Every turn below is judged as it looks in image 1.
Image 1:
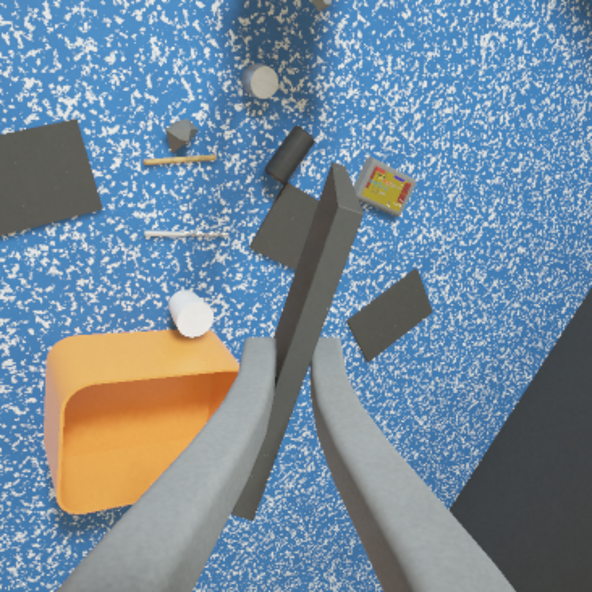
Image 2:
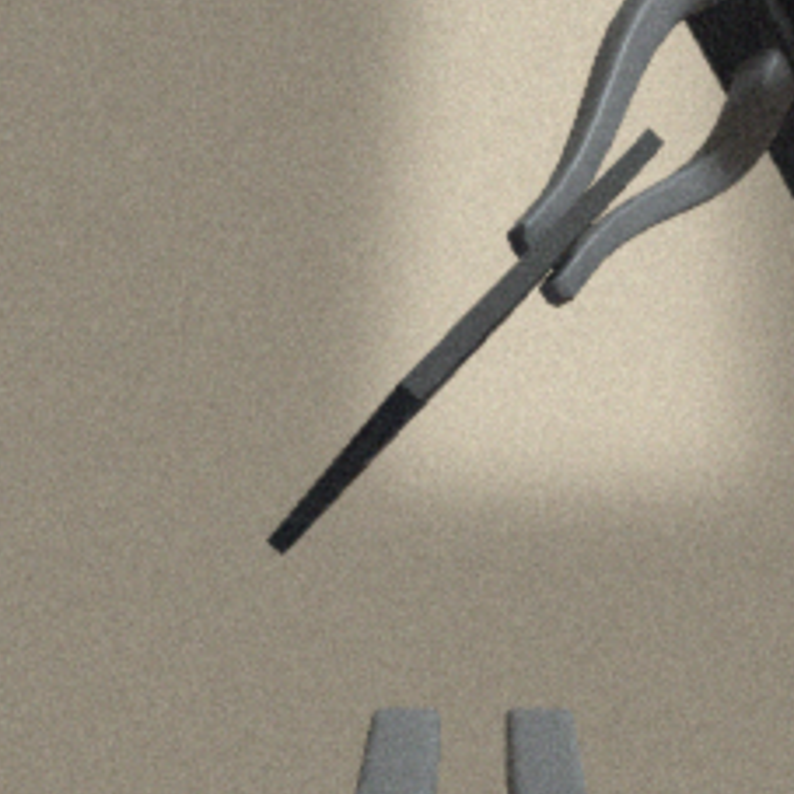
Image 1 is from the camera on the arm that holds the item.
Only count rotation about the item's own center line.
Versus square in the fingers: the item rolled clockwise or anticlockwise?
Clockwise
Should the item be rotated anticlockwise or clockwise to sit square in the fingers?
Anticlockwise
